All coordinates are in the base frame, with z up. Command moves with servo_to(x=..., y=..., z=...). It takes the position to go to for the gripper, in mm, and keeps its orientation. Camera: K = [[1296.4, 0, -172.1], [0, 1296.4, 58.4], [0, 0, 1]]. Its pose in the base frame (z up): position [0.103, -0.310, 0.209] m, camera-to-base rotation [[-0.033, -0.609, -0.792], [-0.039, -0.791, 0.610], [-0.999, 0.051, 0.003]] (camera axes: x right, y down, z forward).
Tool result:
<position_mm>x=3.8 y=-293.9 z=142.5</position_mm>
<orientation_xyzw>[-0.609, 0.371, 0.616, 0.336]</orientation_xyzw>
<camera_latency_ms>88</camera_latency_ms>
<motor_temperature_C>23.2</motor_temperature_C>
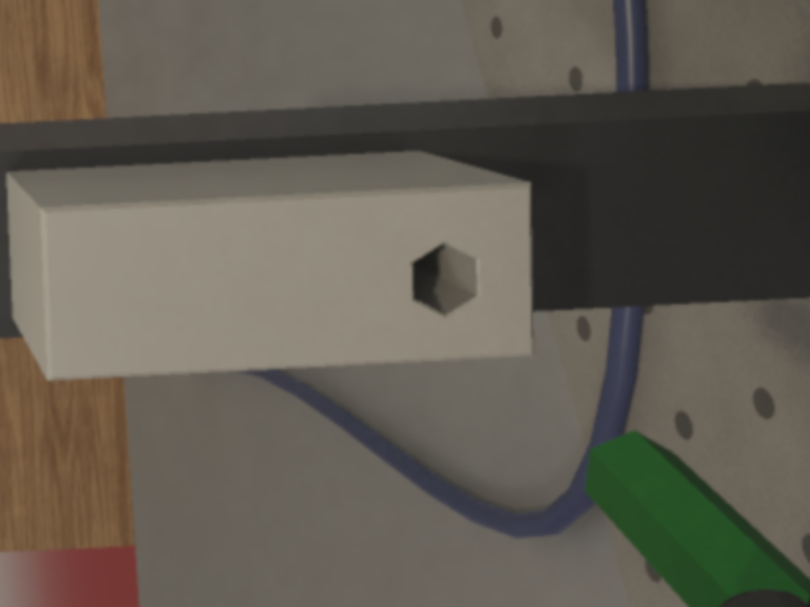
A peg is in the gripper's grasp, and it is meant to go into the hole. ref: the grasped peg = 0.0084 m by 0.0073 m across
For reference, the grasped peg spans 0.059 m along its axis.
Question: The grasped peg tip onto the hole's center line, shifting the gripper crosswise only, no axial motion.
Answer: servo_to(x=10.2, y=-286.5, z=142.5)
